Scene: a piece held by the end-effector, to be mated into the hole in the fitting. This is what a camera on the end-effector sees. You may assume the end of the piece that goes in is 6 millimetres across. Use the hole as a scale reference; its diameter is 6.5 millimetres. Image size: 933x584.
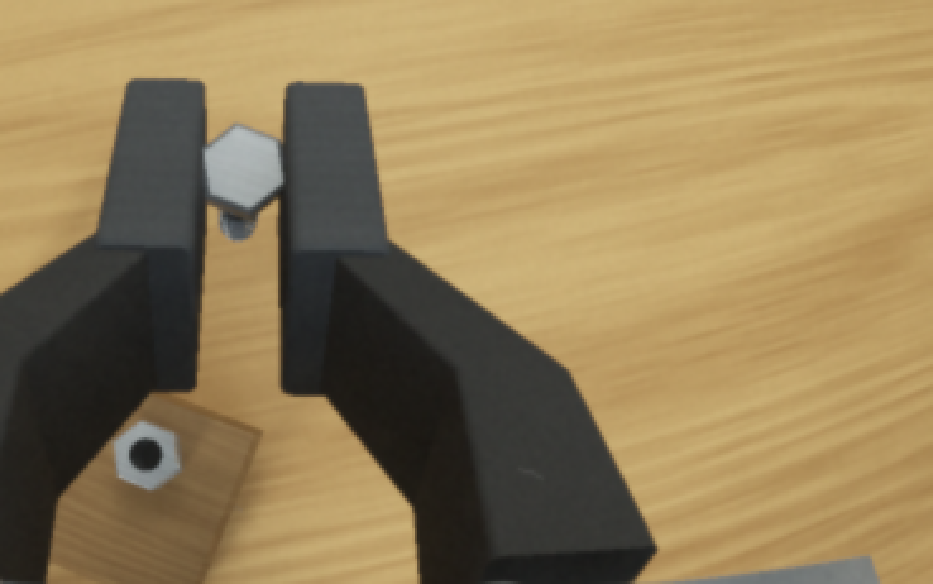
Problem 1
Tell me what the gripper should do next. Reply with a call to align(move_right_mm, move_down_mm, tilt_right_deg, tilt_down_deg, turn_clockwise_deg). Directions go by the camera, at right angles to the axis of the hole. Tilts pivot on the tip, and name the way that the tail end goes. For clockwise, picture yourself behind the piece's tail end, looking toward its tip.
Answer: align(-17.5, 34.9, -1, -7, 0)
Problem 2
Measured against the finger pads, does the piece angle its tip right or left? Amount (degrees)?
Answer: 1.0° left
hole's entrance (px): [145, 454]
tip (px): [237, 223]
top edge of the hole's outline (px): [145, 437]
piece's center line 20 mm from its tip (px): [239, 200]
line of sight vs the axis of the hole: 5.7°
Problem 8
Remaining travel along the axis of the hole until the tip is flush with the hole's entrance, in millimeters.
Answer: Can't tell exactly from nearly end-on: roughly 28 to 46 mm. A look from the side would help.
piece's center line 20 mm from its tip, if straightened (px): [237, 182]
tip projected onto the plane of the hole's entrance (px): [237, 275]
